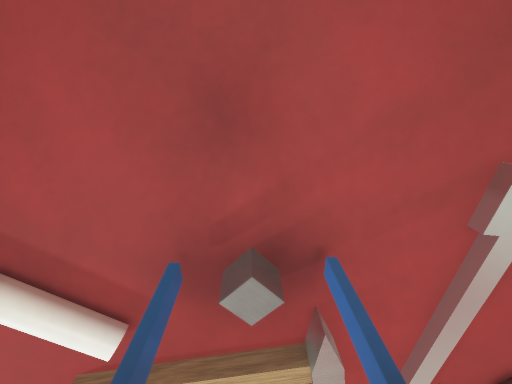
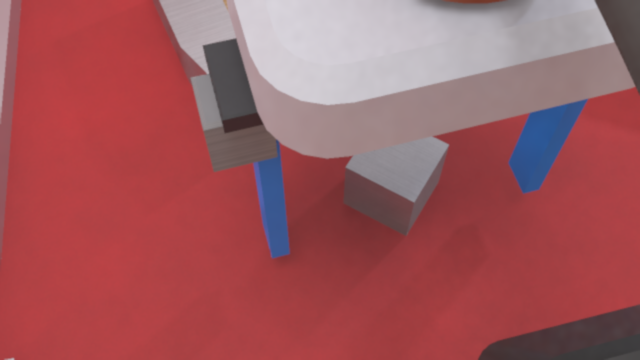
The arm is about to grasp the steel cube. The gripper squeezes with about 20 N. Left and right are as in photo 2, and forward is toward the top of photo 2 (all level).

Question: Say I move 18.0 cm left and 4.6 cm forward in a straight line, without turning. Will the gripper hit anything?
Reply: Yes.
